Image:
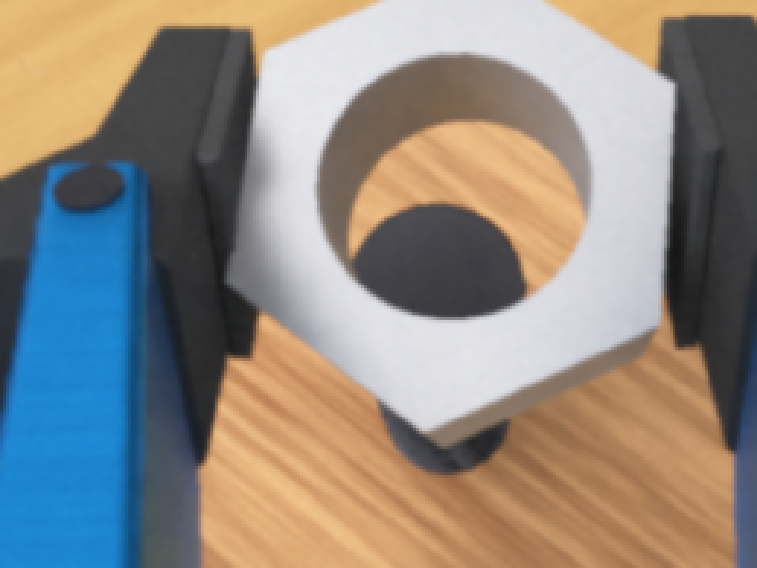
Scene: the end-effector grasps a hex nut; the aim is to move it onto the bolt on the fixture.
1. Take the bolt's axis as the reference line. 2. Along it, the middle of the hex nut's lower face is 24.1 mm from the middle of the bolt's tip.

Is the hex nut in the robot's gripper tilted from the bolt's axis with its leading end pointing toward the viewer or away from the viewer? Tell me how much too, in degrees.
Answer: 6 deg away
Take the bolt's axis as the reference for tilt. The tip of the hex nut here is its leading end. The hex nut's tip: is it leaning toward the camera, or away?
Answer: away
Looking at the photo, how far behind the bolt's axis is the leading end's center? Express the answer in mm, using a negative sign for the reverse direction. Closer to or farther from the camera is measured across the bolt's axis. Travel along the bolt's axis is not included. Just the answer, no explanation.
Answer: -3
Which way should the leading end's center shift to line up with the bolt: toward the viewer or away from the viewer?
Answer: Away
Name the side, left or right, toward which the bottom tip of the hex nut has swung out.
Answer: right
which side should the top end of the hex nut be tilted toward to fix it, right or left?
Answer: right
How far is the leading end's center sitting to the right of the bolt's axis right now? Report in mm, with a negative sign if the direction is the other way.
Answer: 3
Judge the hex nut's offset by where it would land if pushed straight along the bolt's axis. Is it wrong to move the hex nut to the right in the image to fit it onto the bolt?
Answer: Yes
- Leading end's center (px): (467, 234)
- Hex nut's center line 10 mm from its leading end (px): (459, 205)
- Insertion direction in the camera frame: [0.00, 0.40, 0.92]
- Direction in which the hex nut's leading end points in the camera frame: [0.06, 0.30, 0.95]
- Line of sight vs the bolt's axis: 17 deg
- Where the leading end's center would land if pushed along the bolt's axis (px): (468, 309)
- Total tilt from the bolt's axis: 7 deg
